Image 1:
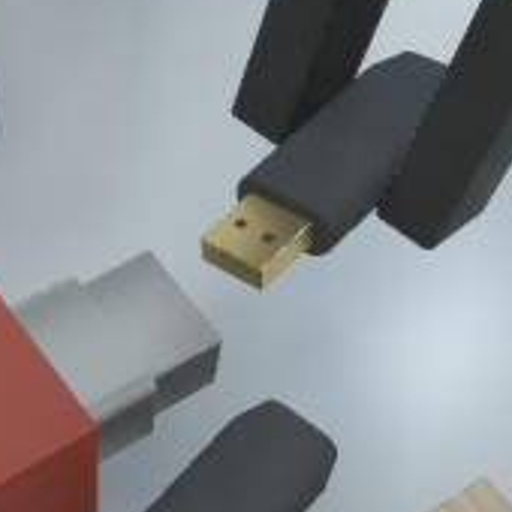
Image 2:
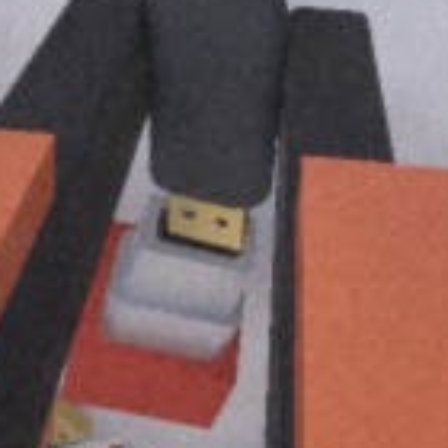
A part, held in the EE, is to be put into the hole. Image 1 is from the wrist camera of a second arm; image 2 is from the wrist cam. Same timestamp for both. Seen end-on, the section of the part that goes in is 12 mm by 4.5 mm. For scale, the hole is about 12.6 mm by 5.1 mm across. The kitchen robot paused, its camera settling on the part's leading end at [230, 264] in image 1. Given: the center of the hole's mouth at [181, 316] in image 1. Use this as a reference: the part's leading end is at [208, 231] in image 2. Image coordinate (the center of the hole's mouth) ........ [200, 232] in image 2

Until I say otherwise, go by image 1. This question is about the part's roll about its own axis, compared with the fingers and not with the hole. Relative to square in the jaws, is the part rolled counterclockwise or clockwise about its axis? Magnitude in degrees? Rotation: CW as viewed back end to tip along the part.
12 degrees clockwise
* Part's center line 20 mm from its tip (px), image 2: [212, 142]
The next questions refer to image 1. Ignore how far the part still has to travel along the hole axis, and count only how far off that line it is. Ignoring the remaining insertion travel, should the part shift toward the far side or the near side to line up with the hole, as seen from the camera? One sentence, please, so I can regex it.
It should shift toward the far side.
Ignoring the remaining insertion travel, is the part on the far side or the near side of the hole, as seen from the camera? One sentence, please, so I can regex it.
It is on the near side.
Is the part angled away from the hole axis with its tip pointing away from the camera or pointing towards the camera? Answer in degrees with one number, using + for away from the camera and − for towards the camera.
-7
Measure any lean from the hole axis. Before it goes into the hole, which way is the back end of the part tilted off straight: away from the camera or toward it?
The back end is tilted 7° away from the camera.
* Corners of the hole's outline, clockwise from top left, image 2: [166, 212], [237, 229], [234, 253], [161, 236]
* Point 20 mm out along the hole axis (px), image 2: [233, 156]
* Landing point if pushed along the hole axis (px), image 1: [183, 290]
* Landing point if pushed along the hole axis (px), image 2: [194, 261]
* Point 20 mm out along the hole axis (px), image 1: [285, 258]
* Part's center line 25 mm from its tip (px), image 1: [333, 170]
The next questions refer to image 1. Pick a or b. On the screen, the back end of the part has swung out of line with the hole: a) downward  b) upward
b
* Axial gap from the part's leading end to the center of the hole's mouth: 8.5 mm
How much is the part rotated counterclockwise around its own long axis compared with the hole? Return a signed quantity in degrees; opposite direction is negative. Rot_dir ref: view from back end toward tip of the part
-12
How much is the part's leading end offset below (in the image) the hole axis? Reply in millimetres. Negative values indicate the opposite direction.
-3.2
